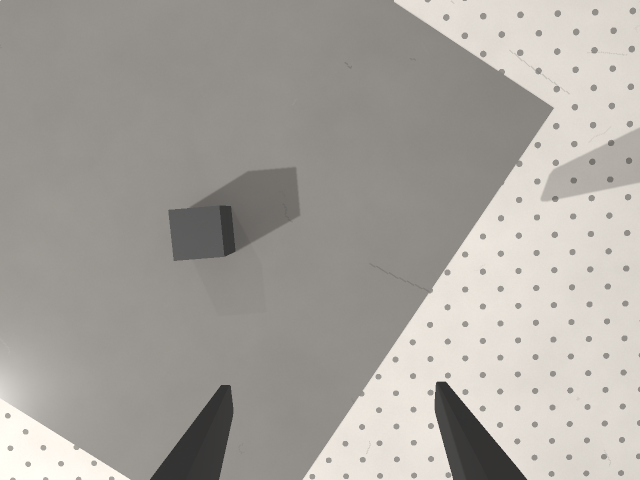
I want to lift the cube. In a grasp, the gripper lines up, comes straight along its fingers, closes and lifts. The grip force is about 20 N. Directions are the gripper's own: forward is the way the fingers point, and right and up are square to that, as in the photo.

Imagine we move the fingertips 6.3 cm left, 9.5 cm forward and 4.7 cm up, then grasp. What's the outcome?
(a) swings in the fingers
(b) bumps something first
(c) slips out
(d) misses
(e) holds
e
